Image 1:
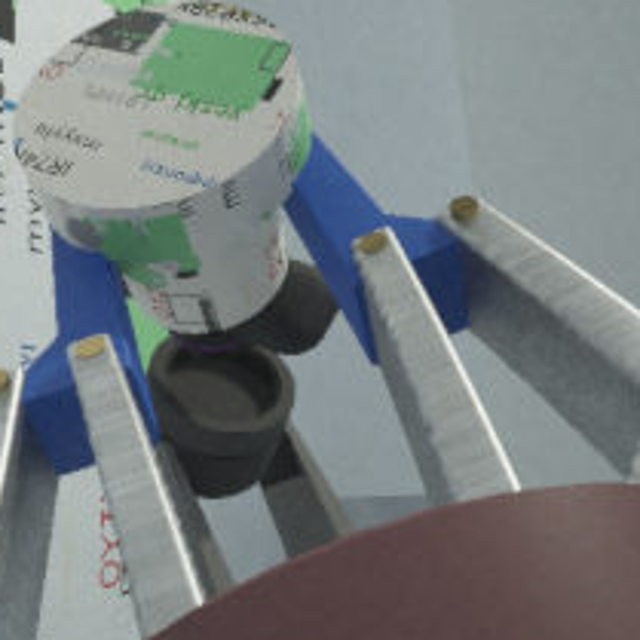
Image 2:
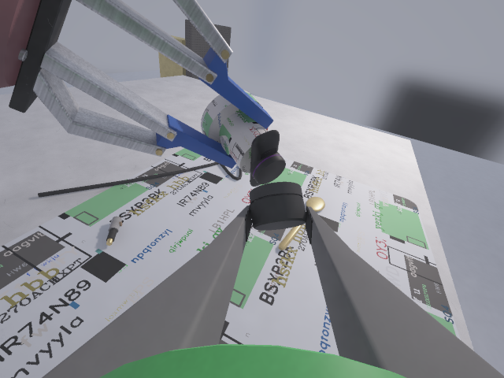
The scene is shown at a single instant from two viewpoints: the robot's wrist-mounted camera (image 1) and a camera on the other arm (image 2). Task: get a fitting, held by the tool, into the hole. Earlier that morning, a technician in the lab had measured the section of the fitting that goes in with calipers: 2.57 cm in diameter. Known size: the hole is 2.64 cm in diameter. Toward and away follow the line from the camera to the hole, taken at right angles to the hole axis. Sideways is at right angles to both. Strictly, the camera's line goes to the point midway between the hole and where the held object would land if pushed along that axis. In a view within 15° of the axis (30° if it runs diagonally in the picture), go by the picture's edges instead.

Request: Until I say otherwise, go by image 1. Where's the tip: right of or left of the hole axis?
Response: Left

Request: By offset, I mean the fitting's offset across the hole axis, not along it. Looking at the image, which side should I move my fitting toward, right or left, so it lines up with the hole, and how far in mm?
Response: Right, 4.9 mm

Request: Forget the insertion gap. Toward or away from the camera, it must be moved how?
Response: Toward the camera

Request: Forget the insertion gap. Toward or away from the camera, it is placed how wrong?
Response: Too far away from the camera

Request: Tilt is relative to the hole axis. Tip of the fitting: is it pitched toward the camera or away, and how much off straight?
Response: Away, 19°

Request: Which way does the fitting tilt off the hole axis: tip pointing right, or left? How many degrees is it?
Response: Right, 20°
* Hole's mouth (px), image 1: (223, 376)
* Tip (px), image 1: (222, 312)
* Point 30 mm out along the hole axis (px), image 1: (256, 275)
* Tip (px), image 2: (271, 172)
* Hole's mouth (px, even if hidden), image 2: (274, 190)
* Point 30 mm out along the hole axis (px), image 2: (269, 151)
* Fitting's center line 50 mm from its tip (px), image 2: (238, 130)
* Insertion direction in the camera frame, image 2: [0.10, 0.94, -0.32]
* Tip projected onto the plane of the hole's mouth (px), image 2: (274, 193)
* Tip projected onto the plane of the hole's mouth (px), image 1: (206, 363)
